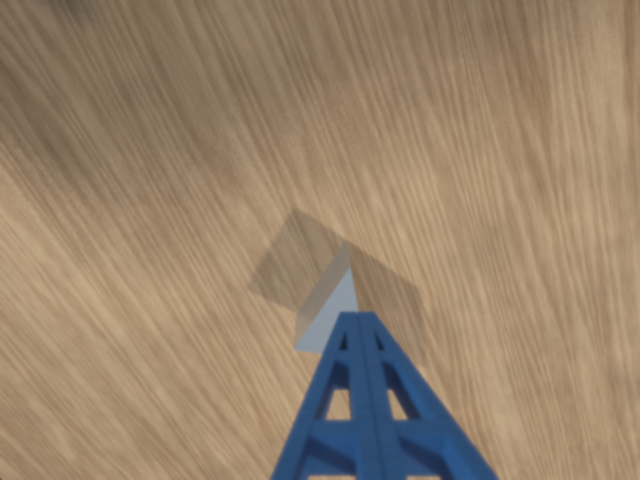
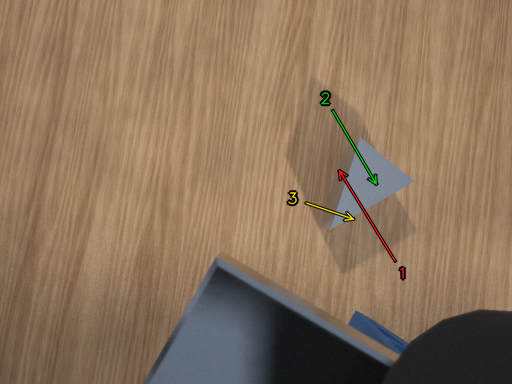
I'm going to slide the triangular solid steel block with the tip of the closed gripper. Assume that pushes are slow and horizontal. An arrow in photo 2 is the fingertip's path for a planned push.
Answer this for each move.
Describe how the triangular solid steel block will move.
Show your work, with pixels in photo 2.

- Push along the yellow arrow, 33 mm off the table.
Center of mass: (359, 185)
Path: (306, 202) to (353, 219)
Looking along the push, its line passes 25 mm right of the center of mass.
Pushing on the right turns it counterclockwise.
Answer: It slides, and turns counterclockwise by about 30° (seen from above).
